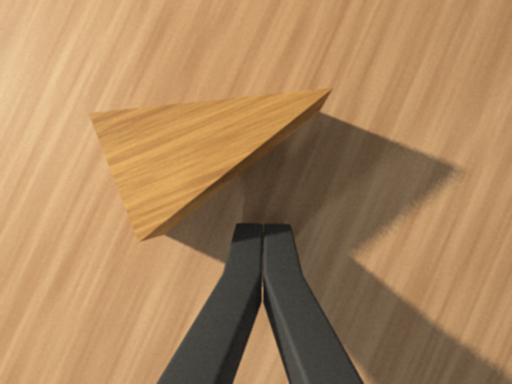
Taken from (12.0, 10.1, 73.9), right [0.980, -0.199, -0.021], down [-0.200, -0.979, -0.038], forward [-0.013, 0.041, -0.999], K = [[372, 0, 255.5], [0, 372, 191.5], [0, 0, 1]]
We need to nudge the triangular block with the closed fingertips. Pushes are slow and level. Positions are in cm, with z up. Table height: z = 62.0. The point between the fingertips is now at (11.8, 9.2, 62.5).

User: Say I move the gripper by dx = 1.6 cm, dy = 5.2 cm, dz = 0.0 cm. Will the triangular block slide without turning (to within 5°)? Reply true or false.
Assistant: false

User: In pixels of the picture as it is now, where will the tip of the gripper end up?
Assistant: (279, 63)

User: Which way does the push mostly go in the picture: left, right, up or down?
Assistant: up
